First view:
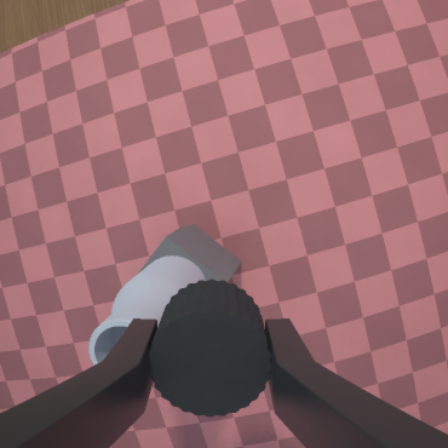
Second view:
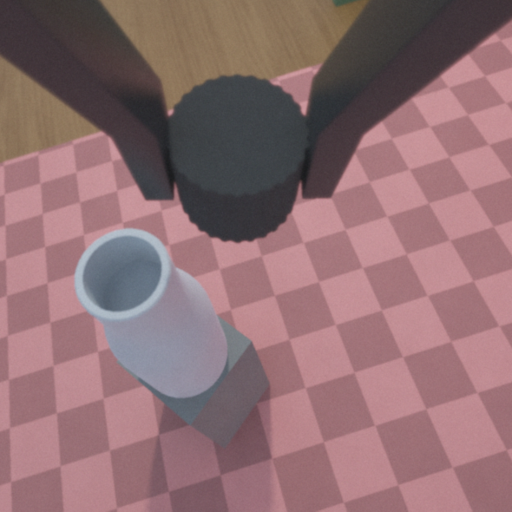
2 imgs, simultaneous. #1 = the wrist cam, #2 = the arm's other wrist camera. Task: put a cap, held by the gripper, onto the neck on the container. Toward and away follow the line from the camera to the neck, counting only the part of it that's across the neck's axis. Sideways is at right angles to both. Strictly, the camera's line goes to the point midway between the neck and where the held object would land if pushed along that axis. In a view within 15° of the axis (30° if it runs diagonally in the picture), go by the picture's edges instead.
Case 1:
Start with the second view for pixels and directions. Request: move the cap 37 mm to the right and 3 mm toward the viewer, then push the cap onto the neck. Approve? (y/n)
No. That move goes the wrong way. Swing the cap's back end 3 degrees to the left and 5 degrees away from the viewer, pivoting on its leading end. Move the cap 37 mm to the left and 3 mm toward the viewer. Then push it straight on.
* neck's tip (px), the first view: (123, 354)
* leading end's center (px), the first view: (212, 326)
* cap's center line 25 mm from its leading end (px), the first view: (209, 363)
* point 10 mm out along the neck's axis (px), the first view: (115, 365)
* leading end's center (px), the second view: (237, 187)
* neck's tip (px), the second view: (122, 272)
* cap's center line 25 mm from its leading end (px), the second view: (237, 136)
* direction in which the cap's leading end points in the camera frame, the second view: [0.01, 0.43, 0.90]
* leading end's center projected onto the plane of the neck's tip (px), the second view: (241, 211)
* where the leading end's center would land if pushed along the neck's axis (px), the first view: (216, 313)
